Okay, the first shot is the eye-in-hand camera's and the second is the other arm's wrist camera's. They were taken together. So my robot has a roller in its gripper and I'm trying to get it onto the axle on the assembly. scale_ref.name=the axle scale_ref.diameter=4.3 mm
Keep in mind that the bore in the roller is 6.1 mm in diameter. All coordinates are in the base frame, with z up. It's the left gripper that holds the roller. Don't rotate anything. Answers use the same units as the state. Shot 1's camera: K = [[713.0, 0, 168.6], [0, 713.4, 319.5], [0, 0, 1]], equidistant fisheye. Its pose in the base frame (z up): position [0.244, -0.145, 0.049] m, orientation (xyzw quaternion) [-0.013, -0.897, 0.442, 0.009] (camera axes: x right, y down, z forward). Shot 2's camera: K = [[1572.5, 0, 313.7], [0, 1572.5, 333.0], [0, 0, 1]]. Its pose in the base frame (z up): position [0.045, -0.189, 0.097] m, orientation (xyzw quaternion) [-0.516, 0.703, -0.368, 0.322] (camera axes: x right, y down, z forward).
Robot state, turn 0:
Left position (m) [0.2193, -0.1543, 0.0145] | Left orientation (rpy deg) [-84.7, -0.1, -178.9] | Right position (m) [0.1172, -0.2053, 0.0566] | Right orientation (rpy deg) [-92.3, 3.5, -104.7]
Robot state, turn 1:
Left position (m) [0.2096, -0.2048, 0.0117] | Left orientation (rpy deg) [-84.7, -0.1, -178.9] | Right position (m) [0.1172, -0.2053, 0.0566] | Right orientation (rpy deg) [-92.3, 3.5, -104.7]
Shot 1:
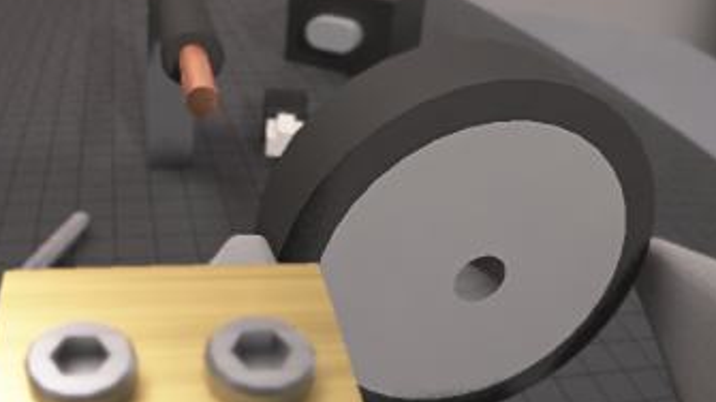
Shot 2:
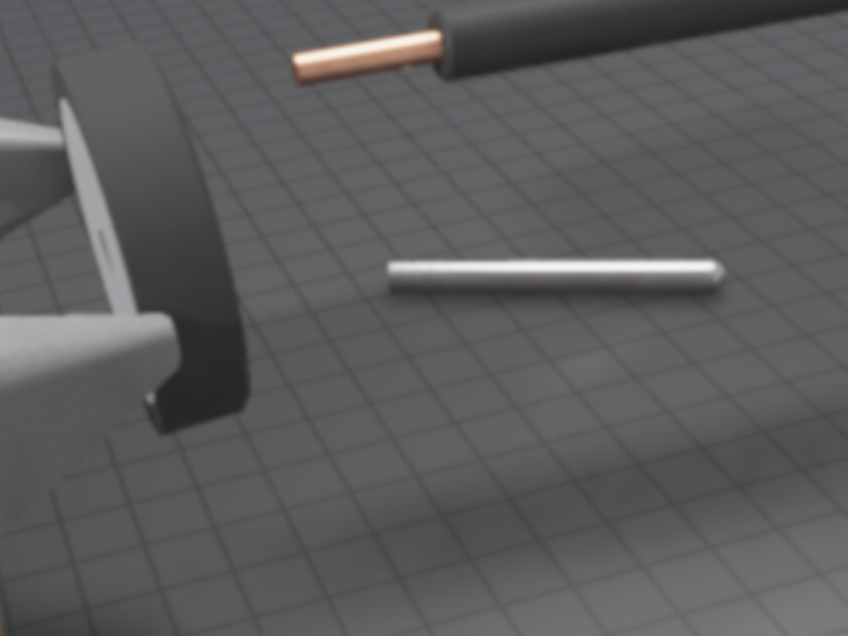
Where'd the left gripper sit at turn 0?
[0.2193, -0.1543, 0.0145]
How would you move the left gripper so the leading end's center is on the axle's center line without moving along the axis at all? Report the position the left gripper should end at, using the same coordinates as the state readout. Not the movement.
[0.2363, -0.2048, 0.0180]
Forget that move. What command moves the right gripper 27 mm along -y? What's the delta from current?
[0.0000, -0.0270, 0.0000]
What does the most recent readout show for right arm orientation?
[-92.3, 3.5, -104.7]
